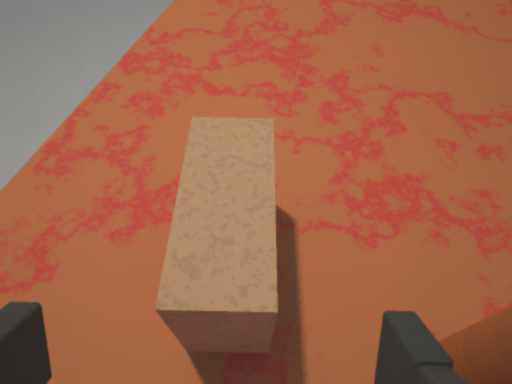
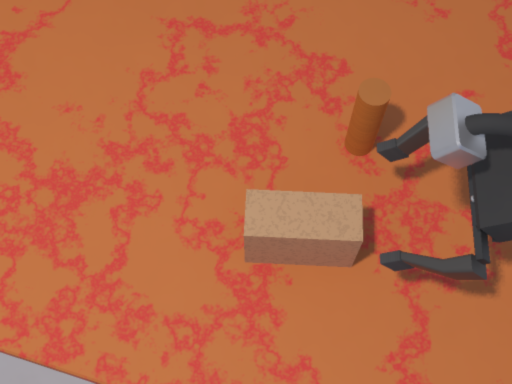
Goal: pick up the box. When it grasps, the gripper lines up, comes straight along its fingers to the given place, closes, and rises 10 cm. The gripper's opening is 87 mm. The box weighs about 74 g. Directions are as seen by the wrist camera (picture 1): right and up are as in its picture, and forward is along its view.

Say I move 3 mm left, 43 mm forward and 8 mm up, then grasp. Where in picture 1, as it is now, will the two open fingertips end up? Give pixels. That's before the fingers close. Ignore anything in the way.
(109, 271) and (331, 276)

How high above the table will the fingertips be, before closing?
63 mm

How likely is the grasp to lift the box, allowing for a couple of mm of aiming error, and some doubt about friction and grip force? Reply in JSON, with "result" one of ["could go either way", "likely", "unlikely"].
{"result": "likely"}
